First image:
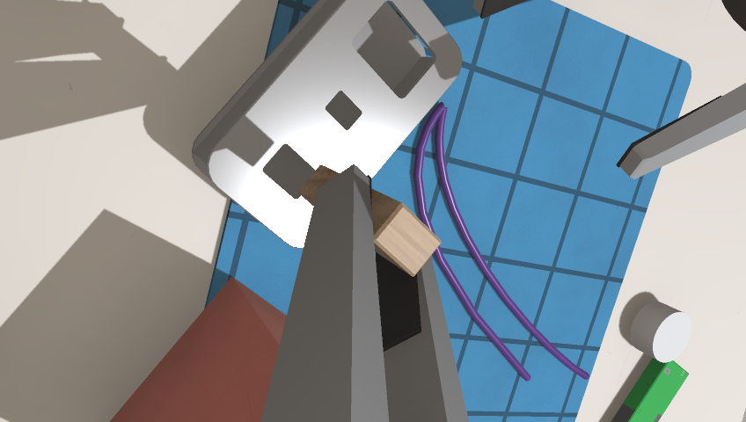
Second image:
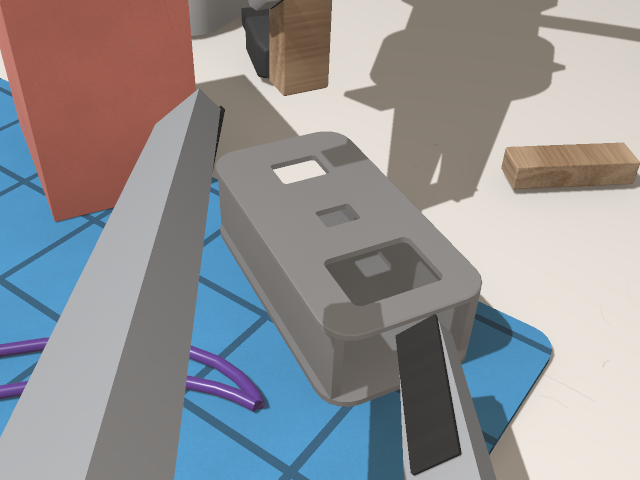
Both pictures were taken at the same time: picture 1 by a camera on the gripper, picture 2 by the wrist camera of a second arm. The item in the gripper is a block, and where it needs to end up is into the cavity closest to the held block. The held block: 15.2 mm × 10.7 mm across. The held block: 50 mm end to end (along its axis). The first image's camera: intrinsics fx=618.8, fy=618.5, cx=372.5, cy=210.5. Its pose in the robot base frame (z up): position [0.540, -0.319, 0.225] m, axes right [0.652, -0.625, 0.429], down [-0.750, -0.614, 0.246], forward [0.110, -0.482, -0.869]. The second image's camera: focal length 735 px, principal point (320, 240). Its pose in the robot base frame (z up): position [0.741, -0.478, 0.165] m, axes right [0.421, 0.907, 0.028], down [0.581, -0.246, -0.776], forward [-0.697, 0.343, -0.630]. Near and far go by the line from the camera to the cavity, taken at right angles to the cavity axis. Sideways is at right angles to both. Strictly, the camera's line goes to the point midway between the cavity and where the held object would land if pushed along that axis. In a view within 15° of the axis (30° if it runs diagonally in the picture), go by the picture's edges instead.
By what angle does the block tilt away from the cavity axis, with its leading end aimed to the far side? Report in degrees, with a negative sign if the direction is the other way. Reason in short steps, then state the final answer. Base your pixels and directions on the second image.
If it were straight, the block would be seen about 63° from end-on
It's seen about 62° from end-on
Its tail end leans 63 - 62 = 1° to the near side, so its leading end points to the far side
Final answer: 1
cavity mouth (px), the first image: (291, 172)
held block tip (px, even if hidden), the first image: (326, 193)
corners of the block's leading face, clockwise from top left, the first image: (320, 166), (351, 195), (331, 219), (299, 191)
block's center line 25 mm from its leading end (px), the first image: (361, 213)
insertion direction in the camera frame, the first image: [-0.43, -0.25, 0.87]
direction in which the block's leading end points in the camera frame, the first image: [-0.43, -0.24, 0.87]
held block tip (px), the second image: (298, 85)
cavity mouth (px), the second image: (299, 169)
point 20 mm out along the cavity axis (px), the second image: (300, 116)
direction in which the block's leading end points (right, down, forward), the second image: [-0.04, 0.77, 0.64]
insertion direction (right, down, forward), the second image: [-0.03, 0.78, 0.63]
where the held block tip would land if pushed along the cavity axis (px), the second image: (297, 169)
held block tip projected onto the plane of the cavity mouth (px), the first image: (292, 173)
